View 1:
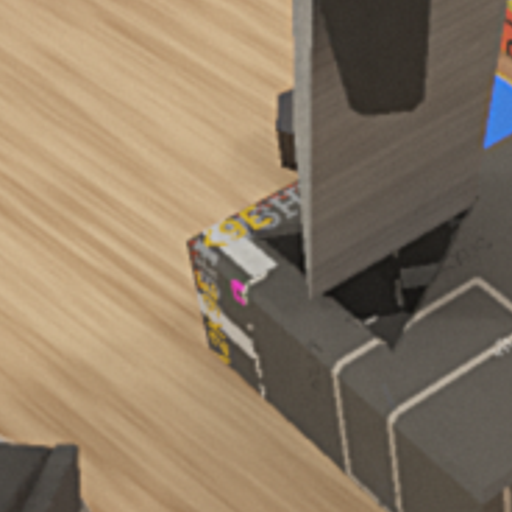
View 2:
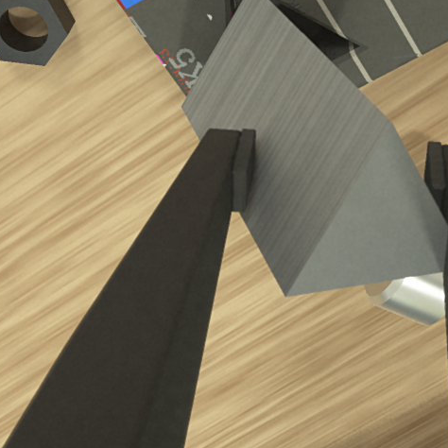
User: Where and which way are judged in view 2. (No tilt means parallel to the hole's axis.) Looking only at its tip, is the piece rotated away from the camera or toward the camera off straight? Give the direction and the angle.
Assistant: Away from the camera, 6.3°
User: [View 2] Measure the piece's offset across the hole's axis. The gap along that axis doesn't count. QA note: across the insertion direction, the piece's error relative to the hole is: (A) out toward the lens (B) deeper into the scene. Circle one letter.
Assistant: B
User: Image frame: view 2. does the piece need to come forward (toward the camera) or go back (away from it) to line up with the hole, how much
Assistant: forward, 1.4 mm
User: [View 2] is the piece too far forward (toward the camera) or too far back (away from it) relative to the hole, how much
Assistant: too far back, 1.4 mm
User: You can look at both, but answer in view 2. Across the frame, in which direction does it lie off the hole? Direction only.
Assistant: left
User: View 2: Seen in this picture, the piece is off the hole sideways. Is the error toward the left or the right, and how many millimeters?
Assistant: Toward the left, 4.4 mm
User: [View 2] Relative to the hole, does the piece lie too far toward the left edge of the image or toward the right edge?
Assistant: It lies too far toward the left edge.
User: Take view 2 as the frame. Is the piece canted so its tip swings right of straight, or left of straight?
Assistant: Left
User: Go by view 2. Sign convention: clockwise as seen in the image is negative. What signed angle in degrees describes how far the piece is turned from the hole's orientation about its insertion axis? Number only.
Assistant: -33.1
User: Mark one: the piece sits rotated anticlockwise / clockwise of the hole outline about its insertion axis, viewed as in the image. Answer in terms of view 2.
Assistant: clockwise
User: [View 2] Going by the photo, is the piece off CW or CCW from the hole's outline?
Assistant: It's off 33.1° CW.
